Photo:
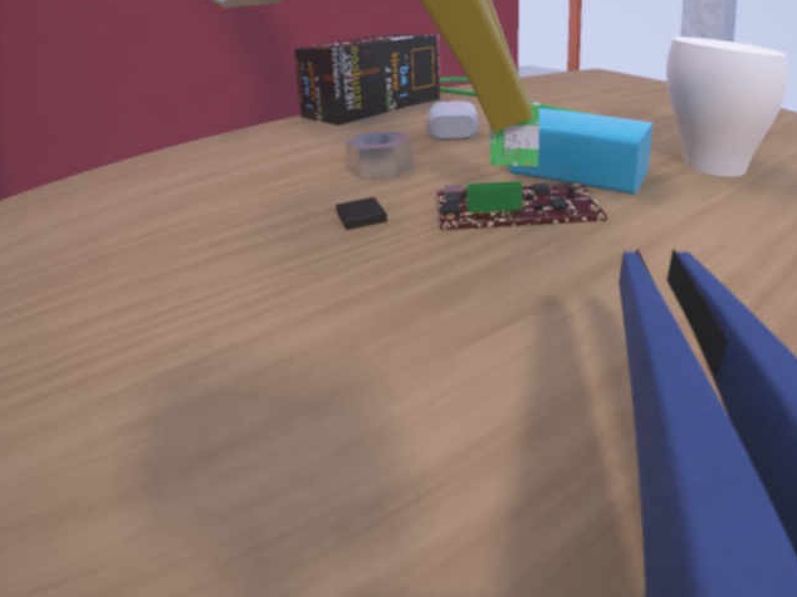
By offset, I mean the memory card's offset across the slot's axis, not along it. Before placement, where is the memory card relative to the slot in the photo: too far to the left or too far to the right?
It's too far to the right.
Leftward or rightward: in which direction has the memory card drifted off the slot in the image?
Rightward
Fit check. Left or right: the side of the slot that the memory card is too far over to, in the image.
Right
